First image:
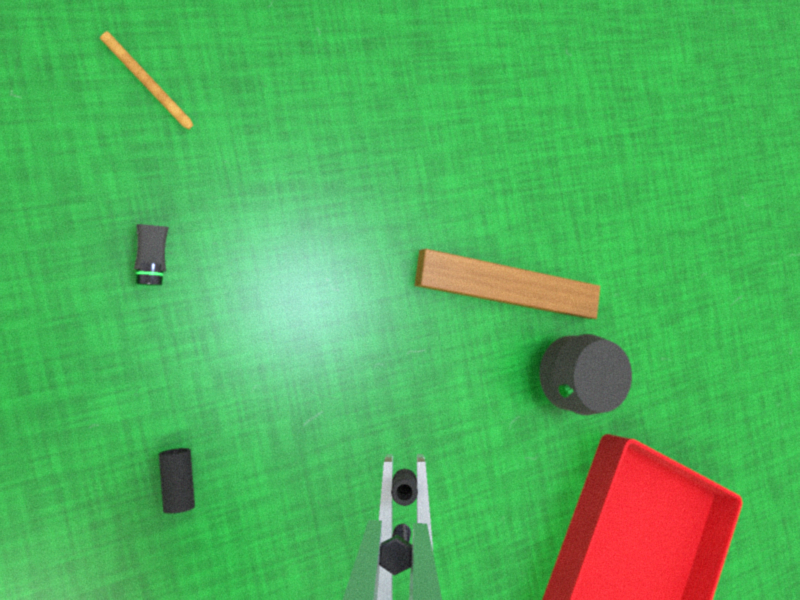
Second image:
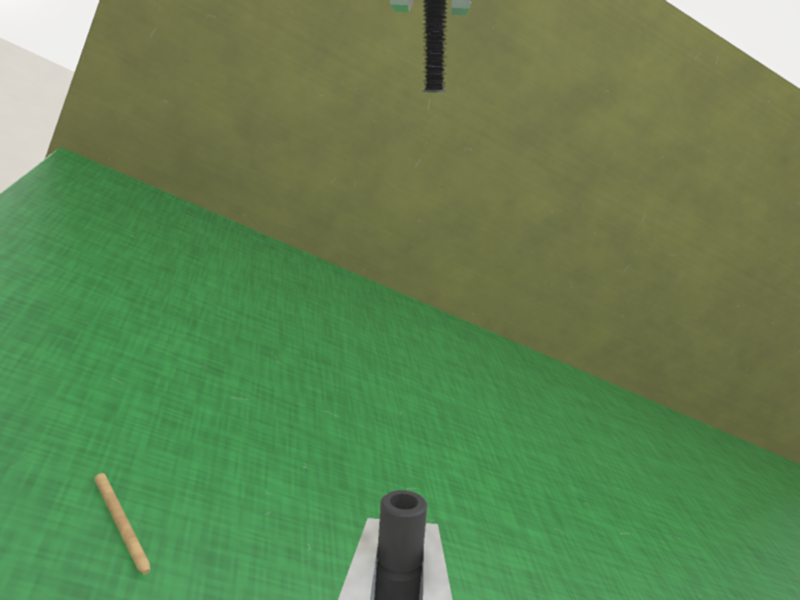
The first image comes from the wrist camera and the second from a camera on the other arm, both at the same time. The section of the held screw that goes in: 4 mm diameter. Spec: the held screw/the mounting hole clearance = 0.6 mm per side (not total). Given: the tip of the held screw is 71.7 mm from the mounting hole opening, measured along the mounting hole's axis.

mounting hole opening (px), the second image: (404, 501)
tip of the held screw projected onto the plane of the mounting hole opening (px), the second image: (404, 489)
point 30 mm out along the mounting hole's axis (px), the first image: (404, 511)
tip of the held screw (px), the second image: (434, 91)

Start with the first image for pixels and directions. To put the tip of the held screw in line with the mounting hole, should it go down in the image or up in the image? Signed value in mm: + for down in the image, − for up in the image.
4.0

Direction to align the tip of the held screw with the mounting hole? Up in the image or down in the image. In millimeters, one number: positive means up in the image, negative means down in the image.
-4.0
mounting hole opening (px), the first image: (404, 492)
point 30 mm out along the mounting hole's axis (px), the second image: (415, 346)

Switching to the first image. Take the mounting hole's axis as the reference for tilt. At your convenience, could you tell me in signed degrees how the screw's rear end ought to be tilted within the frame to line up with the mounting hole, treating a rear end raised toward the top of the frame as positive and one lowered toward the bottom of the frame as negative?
+2°
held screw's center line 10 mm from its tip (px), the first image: (398, 545)

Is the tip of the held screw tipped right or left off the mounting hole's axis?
right

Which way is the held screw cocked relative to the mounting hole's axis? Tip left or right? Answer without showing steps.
right
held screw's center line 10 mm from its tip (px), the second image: (434, 24)
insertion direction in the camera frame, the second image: [-0.06, 0.96, 0.28]
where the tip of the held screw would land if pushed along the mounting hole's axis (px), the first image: (403, 479)
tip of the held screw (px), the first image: (402, 532)

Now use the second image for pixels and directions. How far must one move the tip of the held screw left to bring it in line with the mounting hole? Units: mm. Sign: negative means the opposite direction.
-0.2
